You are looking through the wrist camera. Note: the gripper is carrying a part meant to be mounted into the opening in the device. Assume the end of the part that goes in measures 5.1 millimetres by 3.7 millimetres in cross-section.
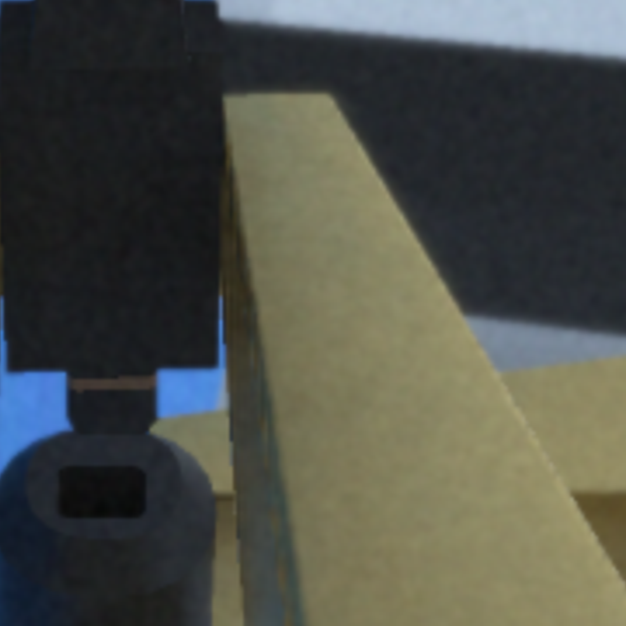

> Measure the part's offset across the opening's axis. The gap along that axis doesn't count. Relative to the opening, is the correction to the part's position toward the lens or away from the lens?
Away from the lens
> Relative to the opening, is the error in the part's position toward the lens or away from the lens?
Toward the lens
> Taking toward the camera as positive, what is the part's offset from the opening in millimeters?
2.1 mm
